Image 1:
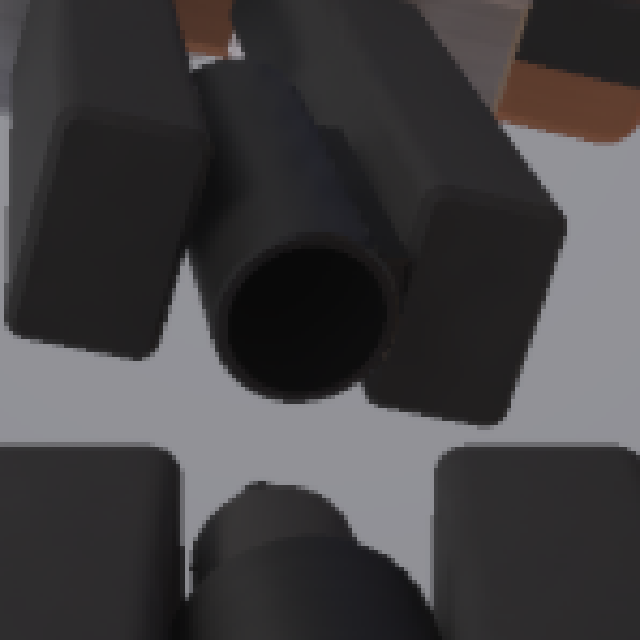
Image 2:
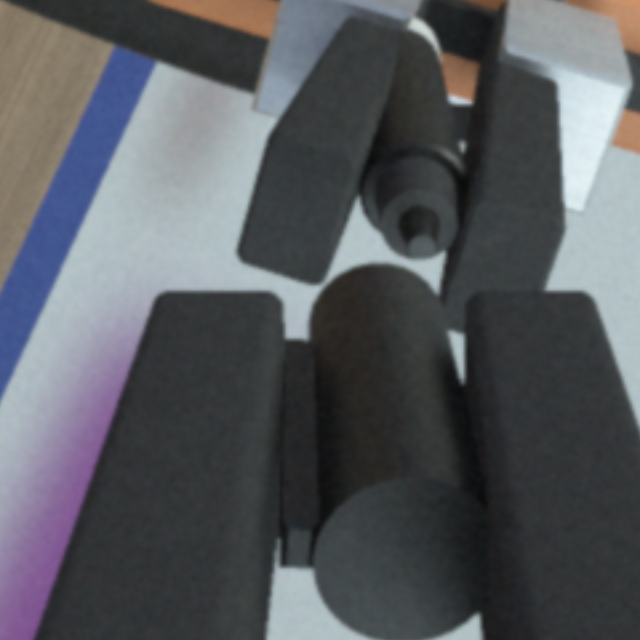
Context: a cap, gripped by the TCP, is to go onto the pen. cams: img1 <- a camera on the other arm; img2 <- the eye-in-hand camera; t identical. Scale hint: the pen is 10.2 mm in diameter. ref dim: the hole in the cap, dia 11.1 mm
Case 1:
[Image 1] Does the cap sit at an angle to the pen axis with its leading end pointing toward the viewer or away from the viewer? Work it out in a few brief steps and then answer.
Leading end at (307, 320)
30 mm back along its center line: (239, 149)
If it were straight, that would be at (248, 167)
The difference has a component of 20.0 px toward the viewer
At about 11.25 px/mm, that's 20.0 / 11.25 = 1.8 mm
Its back end leans asin(1.8 / 30) = 3° that way, so its leading end points away from the viewer
Answer: Away
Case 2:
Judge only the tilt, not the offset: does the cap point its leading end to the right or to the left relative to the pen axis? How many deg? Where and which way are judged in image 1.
Right, 1°
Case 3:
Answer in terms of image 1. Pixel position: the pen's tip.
(258, 505)
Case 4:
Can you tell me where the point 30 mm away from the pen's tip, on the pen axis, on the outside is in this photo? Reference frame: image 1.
(201, 291)
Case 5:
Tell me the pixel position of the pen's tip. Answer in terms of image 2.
(422, 247)
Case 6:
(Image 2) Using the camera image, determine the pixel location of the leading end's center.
(376, 324)
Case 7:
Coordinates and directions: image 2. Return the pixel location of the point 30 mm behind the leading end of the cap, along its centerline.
(403, 524)
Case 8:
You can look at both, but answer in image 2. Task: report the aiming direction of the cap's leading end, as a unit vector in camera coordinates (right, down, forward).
[-0.07, -0.23, 0.97]
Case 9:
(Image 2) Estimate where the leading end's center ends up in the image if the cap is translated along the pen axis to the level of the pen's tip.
(371, 225)
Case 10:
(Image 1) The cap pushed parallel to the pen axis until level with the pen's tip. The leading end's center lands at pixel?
(366, 478)
